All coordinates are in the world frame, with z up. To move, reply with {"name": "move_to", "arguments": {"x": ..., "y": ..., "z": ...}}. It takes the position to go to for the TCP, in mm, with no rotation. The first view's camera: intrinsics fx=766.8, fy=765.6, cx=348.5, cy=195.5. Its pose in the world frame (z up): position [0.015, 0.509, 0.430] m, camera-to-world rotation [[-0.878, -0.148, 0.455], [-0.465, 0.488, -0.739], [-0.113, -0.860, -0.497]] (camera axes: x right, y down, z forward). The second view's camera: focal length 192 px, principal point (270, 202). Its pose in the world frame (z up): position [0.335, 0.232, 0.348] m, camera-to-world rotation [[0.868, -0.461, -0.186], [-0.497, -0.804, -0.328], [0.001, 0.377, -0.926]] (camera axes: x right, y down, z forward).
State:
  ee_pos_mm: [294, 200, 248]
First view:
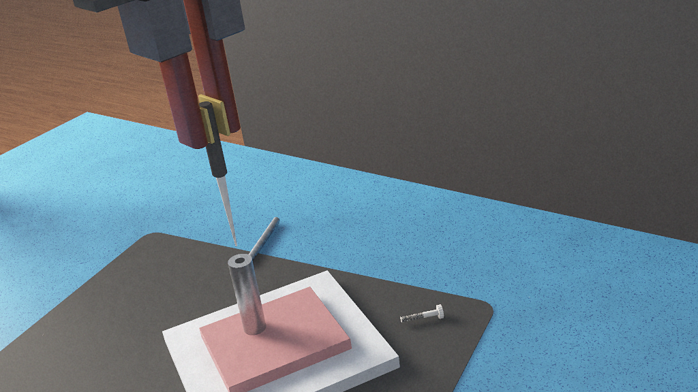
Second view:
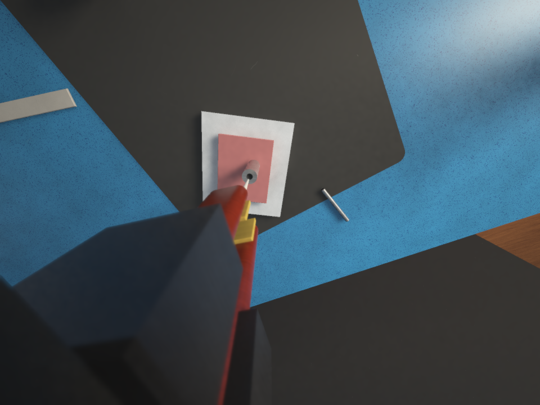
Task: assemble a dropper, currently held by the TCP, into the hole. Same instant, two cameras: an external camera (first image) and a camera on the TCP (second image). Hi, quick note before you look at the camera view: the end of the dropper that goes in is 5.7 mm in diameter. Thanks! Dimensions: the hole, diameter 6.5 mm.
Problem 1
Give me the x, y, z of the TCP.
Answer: [294, 200, 248]
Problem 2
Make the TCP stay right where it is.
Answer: {"name": "move_to", "arguments": {"x": 294, "y": 200, "z": 248}}
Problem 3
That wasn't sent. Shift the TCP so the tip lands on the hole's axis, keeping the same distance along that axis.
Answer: {"name": "move_to", "arguments": {"x": 294, "y": 200, "z": 248}}
